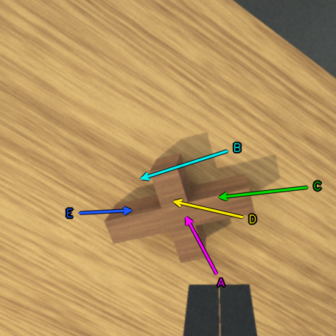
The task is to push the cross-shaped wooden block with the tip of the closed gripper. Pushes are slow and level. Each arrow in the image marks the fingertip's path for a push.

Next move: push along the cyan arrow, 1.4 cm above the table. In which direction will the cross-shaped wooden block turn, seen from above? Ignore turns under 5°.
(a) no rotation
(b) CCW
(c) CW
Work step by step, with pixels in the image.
The push goes from (226, 151) to (142, 178).
In the image, it goes mostly left.
The center of mass is at (180, 208).
The push's line passes above the center of mass.
Pushing left, above the center of mass, turns it counterclockwise.
Answer: b
